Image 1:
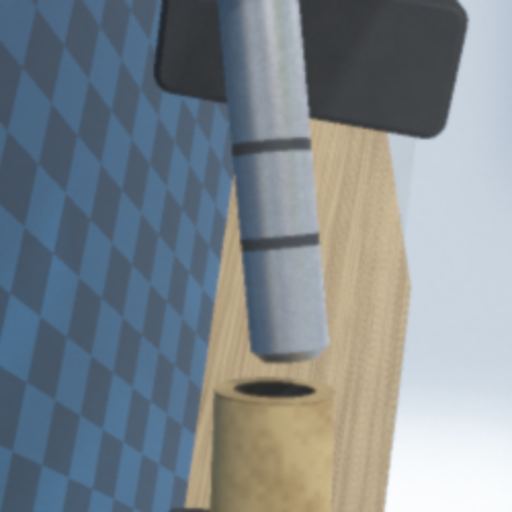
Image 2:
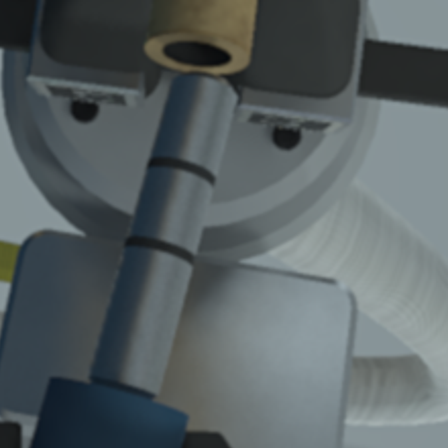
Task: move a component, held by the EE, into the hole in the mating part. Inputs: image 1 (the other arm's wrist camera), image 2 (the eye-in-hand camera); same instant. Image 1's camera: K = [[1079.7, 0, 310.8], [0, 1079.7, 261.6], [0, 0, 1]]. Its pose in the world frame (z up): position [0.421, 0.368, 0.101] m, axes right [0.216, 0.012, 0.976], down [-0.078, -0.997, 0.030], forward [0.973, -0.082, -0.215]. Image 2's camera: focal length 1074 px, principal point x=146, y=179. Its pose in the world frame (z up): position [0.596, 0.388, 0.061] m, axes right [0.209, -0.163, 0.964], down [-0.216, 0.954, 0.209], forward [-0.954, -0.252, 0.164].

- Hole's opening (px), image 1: x=274, y=389
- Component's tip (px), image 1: x=290, y=359
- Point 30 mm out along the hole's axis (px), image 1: x=288, y=12
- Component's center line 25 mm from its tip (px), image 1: x=262, y=47
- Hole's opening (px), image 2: x=197, y=54
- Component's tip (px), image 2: x=206, y=81
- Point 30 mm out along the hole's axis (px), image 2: x=153, y=375
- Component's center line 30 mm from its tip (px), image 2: x=119, y=397
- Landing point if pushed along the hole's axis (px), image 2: x=209, y=55
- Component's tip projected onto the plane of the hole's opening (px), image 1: x=289, y=390

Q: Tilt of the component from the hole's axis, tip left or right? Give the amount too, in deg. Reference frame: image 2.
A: Right, 7 degrees

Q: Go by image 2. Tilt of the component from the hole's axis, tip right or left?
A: Right

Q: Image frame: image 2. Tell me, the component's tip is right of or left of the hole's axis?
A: Right

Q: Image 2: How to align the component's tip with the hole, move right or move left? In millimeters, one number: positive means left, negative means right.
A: 1.2

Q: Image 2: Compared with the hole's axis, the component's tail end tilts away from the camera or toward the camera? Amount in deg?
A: Toward, 2 degrees

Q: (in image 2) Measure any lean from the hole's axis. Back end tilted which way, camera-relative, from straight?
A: Toward the camera.

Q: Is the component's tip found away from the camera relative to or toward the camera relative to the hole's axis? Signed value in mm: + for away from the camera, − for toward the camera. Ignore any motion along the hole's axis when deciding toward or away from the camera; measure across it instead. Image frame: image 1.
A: 0.0
